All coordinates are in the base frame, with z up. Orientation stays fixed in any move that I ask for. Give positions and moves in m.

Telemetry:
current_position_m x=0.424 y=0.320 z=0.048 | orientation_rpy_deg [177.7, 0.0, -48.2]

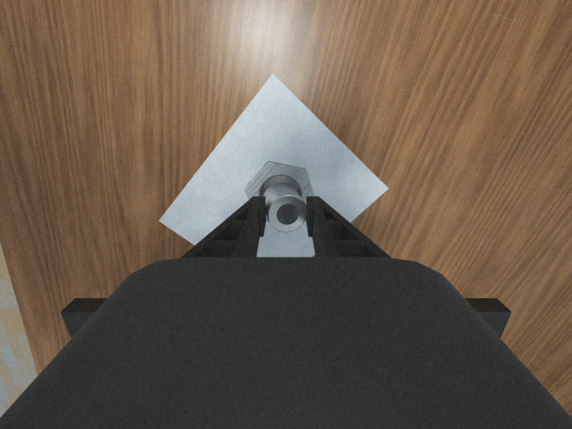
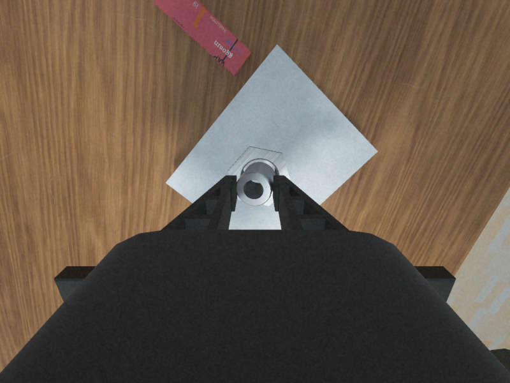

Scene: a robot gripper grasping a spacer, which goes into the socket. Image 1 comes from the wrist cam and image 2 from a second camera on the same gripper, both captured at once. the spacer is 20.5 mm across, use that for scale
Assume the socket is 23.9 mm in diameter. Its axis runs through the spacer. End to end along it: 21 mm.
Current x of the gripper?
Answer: 0.424
